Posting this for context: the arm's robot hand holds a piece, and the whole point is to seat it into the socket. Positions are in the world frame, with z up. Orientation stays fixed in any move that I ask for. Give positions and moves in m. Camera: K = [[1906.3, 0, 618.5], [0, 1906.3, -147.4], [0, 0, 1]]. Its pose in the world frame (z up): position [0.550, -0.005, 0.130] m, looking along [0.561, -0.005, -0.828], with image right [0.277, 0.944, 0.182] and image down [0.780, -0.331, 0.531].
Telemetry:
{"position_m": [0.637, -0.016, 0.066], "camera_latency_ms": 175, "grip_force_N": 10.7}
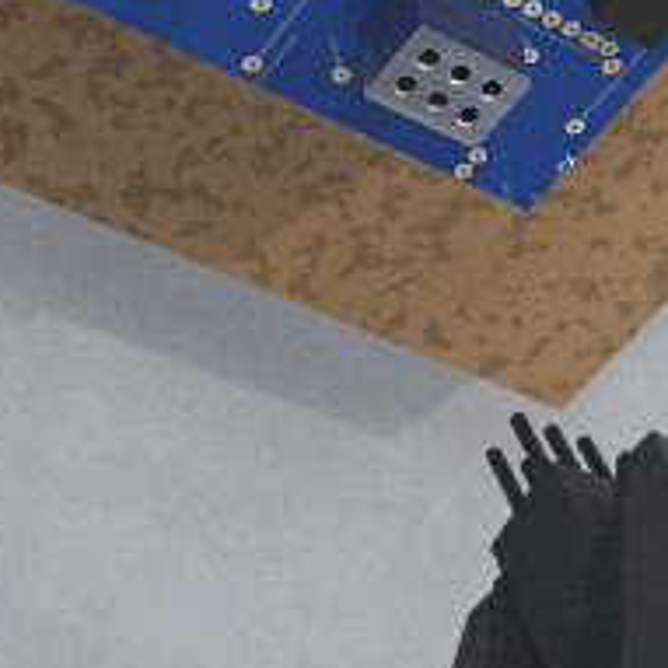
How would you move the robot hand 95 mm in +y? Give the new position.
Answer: [0.637, 0.079, 0.066]
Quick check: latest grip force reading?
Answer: 10.7 N
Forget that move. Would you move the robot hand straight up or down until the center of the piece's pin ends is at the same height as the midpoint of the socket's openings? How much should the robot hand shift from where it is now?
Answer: [0.000, 0.000, -0.022]
